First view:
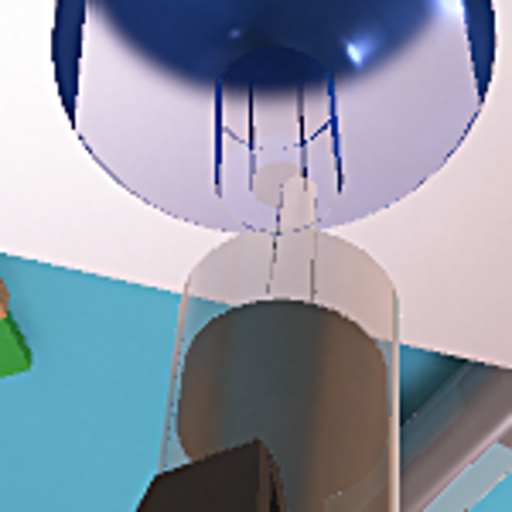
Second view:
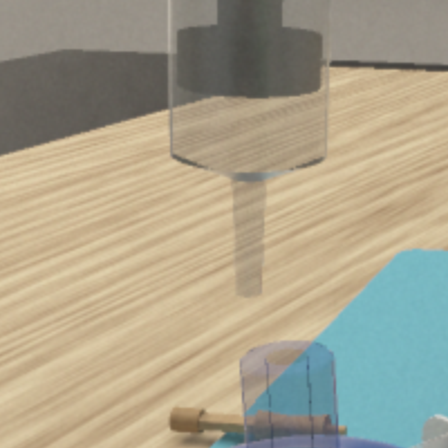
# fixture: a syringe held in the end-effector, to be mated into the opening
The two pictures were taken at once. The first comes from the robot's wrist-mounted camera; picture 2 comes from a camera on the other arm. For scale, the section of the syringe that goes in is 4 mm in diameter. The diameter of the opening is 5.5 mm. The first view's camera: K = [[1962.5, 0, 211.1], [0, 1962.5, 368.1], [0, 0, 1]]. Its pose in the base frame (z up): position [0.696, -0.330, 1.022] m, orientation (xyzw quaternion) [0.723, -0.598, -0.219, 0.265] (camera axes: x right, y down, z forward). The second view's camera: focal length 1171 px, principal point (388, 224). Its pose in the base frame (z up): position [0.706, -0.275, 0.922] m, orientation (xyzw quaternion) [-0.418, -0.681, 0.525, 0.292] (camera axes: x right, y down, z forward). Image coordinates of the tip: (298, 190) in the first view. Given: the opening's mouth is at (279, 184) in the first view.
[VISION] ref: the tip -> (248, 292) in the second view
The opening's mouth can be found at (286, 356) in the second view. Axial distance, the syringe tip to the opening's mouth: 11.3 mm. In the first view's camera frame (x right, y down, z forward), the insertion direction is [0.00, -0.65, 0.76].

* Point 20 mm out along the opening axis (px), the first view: (285, 312)
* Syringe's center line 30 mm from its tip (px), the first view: (282, 413)
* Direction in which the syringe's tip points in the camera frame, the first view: [0.08, -0.66, 0.75]
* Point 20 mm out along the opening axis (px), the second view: (276, 209)
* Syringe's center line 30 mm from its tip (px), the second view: (249, 48)
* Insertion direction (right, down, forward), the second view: [0.04, 0.96, 0.28]
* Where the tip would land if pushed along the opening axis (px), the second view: (254, 377)
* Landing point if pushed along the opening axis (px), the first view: (294, 122)
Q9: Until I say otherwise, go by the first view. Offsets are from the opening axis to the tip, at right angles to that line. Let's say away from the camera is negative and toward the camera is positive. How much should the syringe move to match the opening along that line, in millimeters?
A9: -7 mm
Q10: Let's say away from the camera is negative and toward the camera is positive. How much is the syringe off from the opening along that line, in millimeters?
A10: +7 mm
